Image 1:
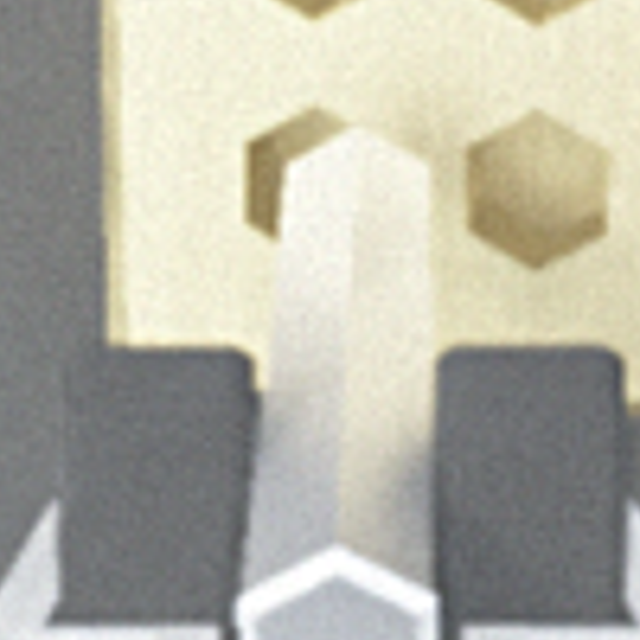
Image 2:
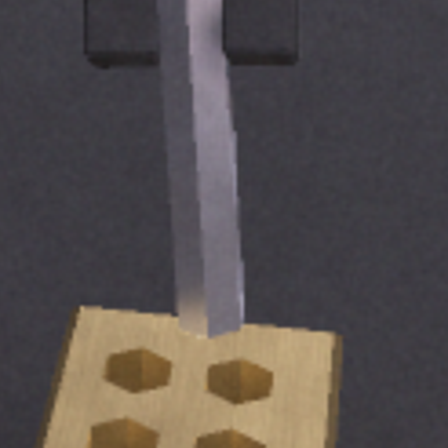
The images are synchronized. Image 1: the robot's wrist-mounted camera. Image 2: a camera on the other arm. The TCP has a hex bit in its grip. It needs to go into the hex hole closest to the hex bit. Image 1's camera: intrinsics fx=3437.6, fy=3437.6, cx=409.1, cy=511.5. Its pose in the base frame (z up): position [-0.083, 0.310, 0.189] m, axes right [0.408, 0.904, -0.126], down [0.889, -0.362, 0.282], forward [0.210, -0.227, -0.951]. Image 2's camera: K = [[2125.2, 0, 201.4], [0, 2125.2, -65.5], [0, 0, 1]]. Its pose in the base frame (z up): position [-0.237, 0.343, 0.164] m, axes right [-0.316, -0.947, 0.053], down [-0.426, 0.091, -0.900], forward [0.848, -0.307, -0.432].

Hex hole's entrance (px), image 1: (315,185)
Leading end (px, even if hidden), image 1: (359,201)
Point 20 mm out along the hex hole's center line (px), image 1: (246,271)
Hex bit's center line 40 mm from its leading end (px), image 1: (343,546)
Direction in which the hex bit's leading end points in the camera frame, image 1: [0.00, -0.40, 0.92]
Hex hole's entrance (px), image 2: (239,381)
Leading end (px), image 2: (211,324)
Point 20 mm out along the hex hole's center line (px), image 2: (250,225)
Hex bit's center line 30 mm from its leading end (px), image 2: (195,61)
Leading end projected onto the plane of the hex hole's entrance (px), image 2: (207,382)
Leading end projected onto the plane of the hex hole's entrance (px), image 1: (381,171)
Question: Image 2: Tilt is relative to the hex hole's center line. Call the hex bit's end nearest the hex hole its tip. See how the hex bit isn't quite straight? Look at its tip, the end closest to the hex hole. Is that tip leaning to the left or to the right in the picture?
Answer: Right
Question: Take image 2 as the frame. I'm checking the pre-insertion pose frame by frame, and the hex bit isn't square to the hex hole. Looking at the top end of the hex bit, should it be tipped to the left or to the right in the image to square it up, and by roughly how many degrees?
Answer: To the right, about 7°
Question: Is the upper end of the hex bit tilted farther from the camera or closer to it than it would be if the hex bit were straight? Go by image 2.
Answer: farther
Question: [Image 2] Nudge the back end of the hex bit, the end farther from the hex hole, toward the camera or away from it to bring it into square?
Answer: Toward the camera
